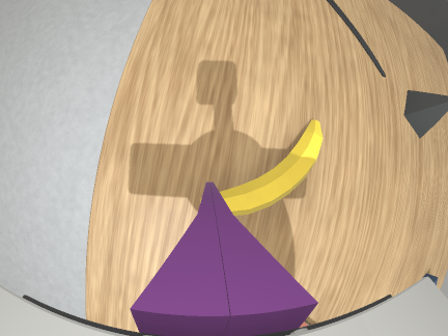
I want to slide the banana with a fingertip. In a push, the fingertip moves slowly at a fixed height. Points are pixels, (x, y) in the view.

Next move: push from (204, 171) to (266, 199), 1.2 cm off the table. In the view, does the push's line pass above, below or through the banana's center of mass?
Below it

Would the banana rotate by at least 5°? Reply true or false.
true
